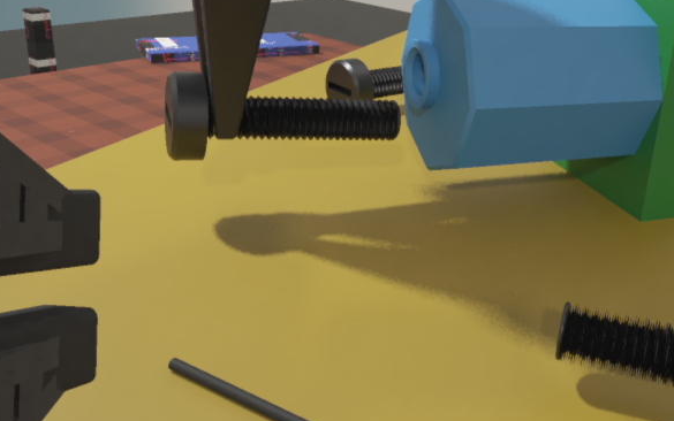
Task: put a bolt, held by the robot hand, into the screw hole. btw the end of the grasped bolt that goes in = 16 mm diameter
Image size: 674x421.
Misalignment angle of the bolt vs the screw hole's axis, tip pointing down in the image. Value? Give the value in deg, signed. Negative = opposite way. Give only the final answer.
4

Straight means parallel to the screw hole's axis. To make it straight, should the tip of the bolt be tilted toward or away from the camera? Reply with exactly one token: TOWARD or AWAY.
TOWARD

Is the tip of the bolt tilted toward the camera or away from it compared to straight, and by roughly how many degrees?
Away from the camera, 2°

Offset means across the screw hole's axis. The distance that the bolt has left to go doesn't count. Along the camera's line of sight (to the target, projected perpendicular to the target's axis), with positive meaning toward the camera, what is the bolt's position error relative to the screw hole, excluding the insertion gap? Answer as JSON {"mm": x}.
{"mm": -4.9}
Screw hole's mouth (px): (414, 74)
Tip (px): (393, 120)
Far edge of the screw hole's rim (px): (407, 75)
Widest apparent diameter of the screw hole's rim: 44 px
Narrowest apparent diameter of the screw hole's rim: 15 px
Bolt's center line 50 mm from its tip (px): (263, 117)
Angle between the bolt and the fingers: 90°
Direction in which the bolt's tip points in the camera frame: [0.91, -0.02, 0.42]
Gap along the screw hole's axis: 7.6 mm
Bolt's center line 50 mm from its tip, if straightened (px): (262, 127)
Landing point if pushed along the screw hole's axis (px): (412, 119)
